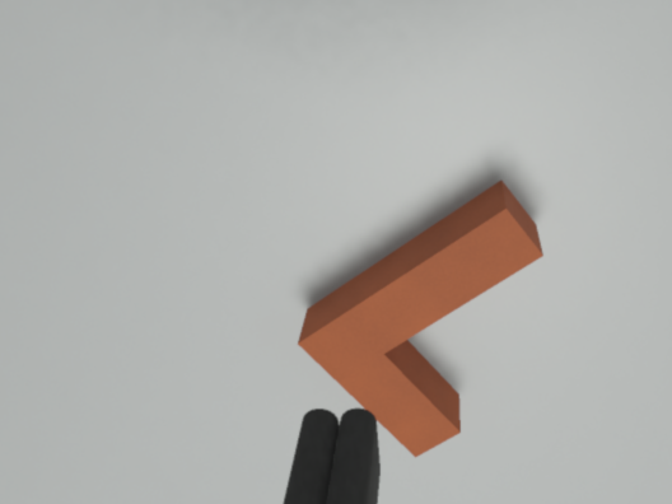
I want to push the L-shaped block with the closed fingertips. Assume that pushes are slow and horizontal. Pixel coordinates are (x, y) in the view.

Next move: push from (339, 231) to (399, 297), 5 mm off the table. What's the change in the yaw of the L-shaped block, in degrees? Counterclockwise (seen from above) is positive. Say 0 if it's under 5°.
0
